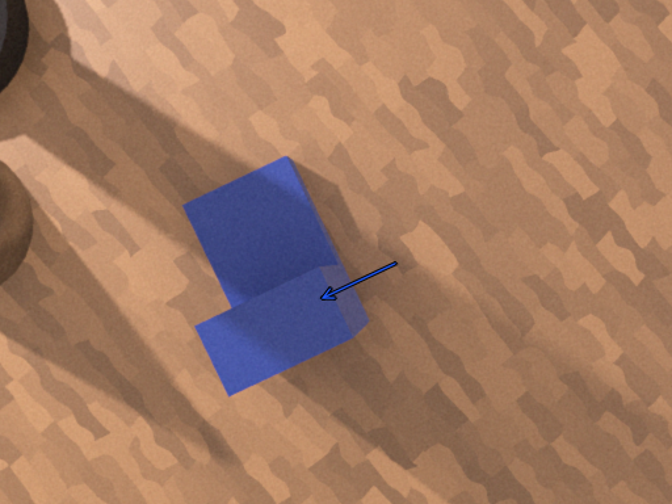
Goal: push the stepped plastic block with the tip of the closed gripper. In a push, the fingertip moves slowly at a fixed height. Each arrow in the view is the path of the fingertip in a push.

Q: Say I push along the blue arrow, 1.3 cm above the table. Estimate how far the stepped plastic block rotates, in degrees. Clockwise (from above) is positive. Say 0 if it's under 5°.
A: 21
